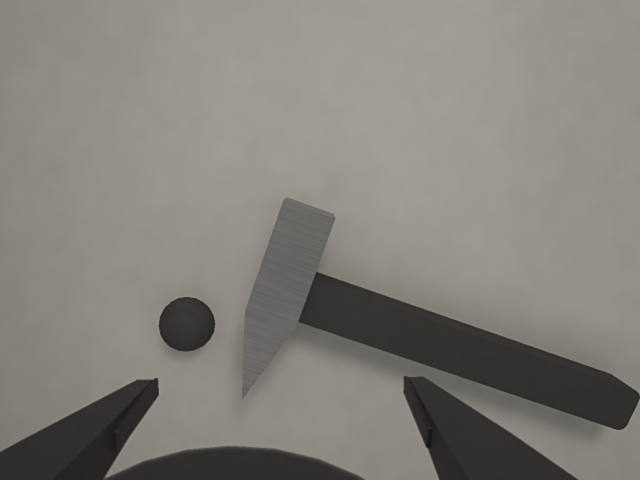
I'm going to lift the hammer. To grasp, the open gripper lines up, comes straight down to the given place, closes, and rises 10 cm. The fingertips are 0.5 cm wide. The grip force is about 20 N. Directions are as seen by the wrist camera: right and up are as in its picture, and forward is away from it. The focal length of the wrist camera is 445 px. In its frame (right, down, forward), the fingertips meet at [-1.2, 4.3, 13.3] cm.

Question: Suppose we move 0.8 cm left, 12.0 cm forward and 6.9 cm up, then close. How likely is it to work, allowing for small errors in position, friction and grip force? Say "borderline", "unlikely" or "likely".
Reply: unlikely
